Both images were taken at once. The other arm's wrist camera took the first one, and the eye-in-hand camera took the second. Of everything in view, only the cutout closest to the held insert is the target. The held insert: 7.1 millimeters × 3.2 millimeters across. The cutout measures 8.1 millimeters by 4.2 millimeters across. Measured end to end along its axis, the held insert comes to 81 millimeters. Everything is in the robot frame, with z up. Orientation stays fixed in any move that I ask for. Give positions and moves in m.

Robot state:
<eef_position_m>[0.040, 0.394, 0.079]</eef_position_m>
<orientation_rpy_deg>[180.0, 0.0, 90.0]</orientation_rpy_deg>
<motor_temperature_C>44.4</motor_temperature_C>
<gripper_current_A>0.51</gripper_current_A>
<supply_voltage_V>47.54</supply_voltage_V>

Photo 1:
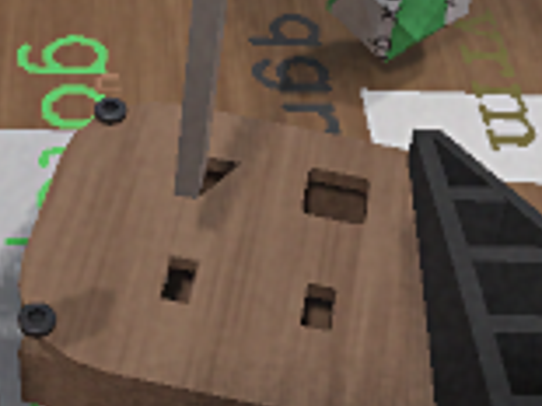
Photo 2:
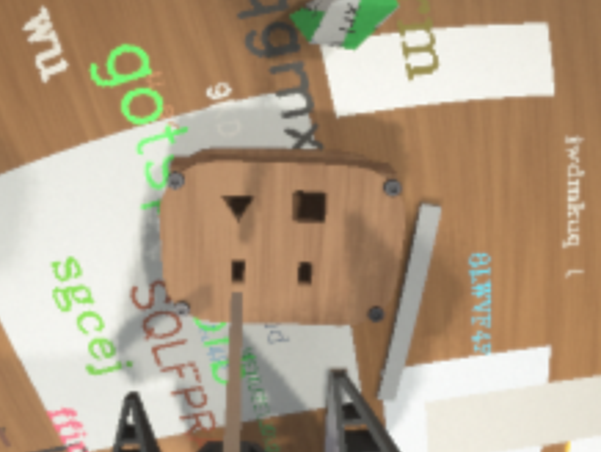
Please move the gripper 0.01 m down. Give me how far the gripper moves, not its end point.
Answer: [0.000, 0.000, -0.010]
